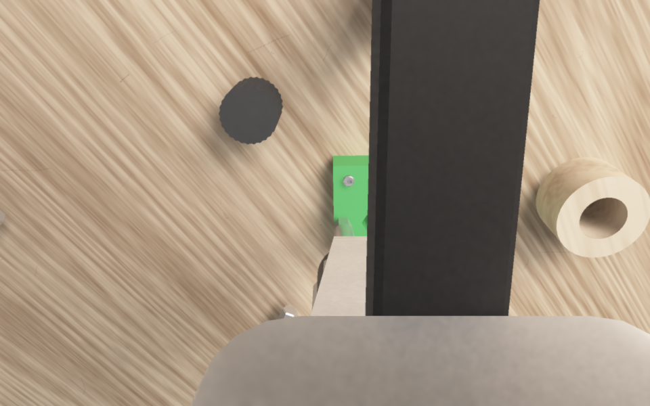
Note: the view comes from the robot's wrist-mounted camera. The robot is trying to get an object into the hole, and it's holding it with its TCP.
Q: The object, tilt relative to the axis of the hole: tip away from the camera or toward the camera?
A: Away
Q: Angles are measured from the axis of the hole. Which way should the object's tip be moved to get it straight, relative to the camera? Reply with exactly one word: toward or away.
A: toward
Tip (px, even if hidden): (342, 224)
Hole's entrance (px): (371, 222)
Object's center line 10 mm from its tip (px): (343, 233)
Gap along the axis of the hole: 1 mm
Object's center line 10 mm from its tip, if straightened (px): (343, 238)
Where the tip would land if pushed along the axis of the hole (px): (342, 224)
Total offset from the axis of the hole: 11 mm
